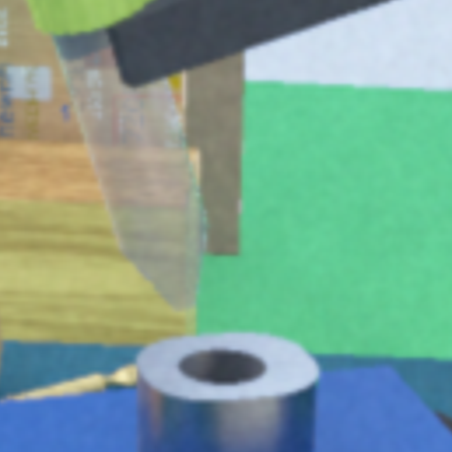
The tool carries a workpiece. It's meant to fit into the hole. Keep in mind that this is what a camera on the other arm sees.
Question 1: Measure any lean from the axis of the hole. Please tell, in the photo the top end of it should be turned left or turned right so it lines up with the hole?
right
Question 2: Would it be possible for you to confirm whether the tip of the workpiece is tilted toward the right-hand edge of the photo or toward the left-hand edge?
It is tilted toward the right-hand edge.
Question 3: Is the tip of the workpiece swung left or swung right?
It's swung right.
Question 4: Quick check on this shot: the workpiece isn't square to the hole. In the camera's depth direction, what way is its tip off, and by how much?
Away from the camera, 7°
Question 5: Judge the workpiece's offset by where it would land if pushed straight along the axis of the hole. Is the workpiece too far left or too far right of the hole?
left
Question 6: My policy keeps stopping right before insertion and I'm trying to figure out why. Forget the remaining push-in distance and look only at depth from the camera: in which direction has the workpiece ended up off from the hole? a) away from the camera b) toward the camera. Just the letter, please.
b
